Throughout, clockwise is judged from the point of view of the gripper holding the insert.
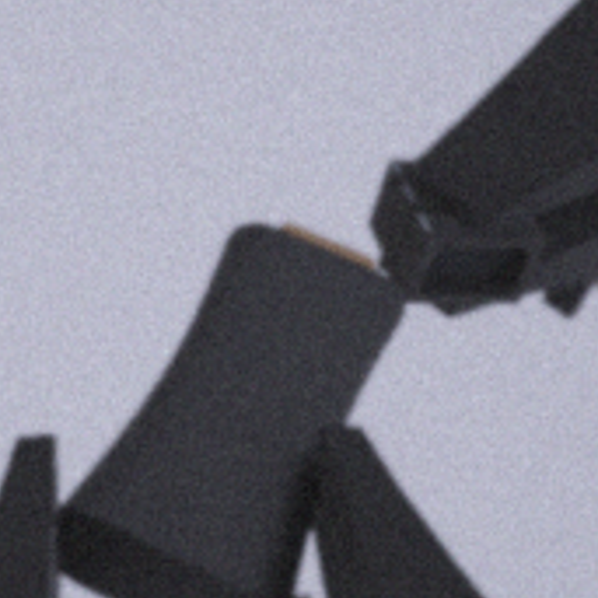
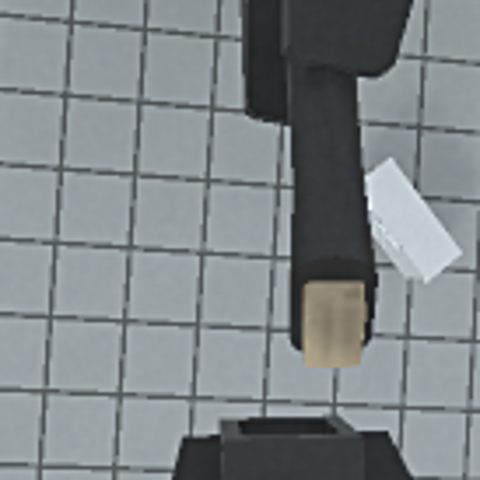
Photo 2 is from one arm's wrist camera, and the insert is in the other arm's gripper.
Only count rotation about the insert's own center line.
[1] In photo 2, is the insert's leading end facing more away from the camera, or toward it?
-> Toward

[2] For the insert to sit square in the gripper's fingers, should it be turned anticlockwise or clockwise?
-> Anticlockwise
